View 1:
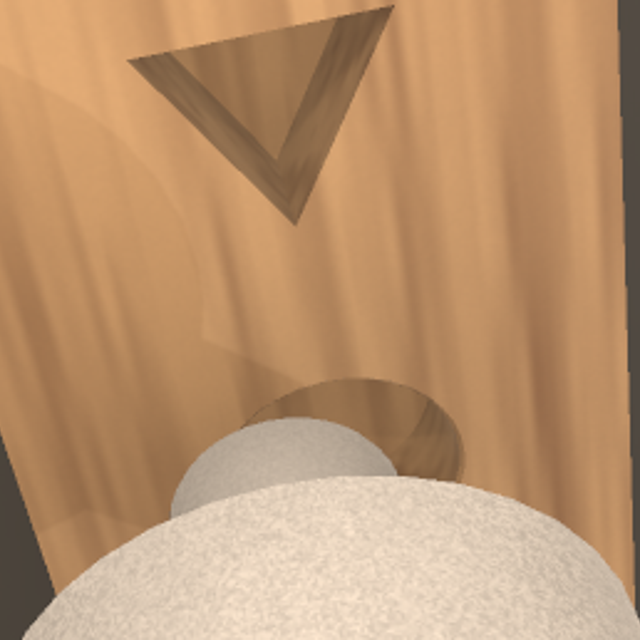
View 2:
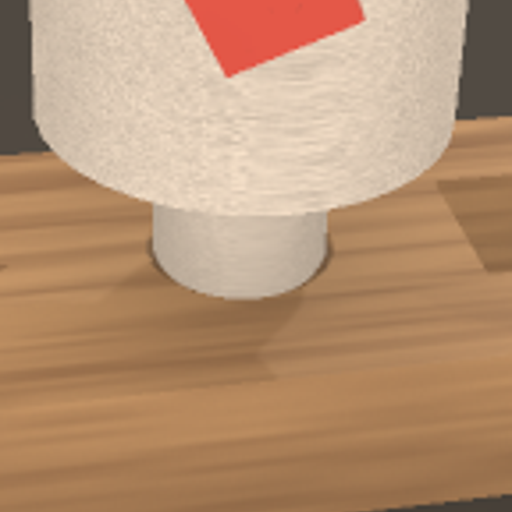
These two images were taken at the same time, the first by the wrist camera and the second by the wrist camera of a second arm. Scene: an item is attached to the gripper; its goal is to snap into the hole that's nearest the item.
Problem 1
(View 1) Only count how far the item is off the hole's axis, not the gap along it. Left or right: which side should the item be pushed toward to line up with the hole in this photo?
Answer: right
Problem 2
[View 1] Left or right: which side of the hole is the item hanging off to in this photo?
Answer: left
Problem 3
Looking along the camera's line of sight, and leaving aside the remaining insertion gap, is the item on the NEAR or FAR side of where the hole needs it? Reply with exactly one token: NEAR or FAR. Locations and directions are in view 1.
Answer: NEAR
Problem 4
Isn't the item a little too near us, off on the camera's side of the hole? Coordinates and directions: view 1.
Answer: Yes
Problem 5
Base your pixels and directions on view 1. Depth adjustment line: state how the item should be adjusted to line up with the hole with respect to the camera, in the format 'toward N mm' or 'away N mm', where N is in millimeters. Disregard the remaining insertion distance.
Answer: away 1.7 mm
